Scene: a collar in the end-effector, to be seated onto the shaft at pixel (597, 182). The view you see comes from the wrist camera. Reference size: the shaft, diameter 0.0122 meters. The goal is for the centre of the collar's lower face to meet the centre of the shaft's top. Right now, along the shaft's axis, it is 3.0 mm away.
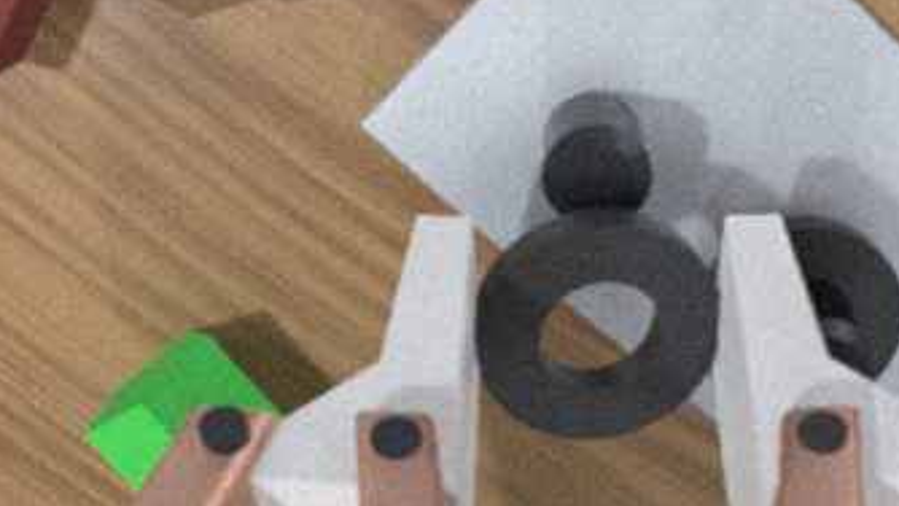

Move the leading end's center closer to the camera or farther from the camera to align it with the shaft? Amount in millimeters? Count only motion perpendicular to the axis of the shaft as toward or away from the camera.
14.7 mm closer

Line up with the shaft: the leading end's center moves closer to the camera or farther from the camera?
closer

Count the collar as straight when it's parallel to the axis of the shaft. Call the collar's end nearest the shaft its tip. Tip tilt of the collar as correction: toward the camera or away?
As correction, the tip should be tilted 6° away from the camera.

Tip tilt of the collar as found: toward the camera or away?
As found, the tip is tilted 6° toward the camera.
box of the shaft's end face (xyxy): [556, 143, 638, 220]
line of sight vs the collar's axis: 31 deg
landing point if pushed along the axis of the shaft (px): (592, 306)
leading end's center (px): (593, 317)
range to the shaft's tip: 13.6 cm

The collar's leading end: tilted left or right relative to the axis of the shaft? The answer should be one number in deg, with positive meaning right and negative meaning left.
-10

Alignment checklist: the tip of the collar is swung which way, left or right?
left
